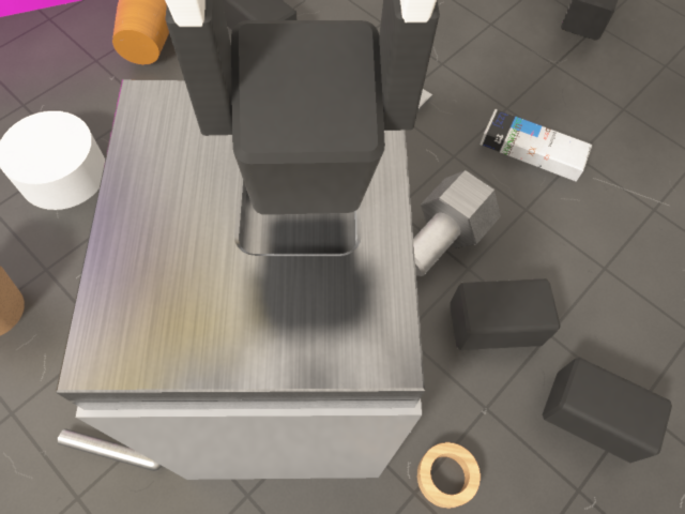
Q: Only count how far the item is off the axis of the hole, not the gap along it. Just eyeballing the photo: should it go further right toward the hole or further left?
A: It should go further left.

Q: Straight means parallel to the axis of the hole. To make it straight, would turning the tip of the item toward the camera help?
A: Yes

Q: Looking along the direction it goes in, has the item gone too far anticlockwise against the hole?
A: Yes

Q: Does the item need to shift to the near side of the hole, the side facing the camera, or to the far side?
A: near

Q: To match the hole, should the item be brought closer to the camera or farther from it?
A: Closer

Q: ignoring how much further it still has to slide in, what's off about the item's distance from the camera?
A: it's too far
